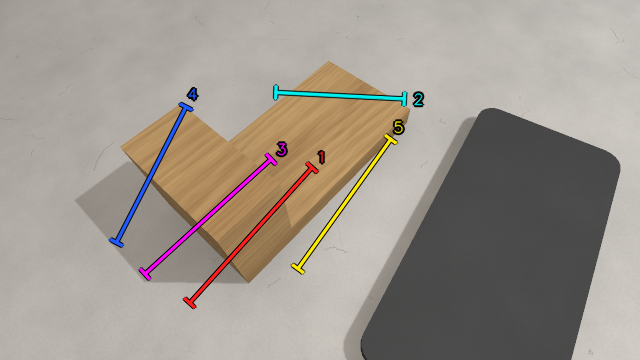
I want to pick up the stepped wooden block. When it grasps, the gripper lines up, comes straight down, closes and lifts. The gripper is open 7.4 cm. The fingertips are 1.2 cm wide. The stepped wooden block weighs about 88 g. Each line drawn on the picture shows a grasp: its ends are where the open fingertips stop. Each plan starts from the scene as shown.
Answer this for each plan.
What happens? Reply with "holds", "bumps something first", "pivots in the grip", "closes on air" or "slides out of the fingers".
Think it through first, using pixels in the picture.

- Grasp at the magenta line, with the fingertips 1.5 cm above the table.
Open fingertips: (144, 273) and (271, 159)
Way in: clear.
The fingers overlap it by 3.6 cm from their tips.
Width at the pads: 2.8 cm
Once gripped, the pads press on it head-on.
Weight: about 88 g
Center of mass: (261, 170), 2.5 cm horizontally from the middle of where it's gripped
The pads can hold that.
Answer: holds

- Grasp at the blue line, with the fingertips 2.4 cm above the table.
Open fingertips: (116, 242) and (186, 106)
Way in: clear.
The fingers overlap it by 2.7 cm from their tips.
They meet a corner or a slope.
That's too steep for friction to hold.
Answer: slides out of the fingers

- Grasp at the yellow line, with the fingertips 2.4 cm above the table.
Open fingertips: (297, 268) and (390, 139)
Way in: clear.
Between the pads: nothing. They close 1.0 cm to the side of it.
Answer: closes on air

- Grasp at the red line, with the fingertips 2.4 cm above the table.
Open fingertips: (189, 302) and (312, 167)
Way in: clear.
The fingers overlap it by 2.7 cm from their tips.
Width at the pads: 2.9 cm
Once gripped, the pads press on it head-on.
Weight: about 88 g
Center of mass: (261, 170), 3.7 cm horizontally from the middle of where it's gripped
The pads can hold that.
Answer: holds
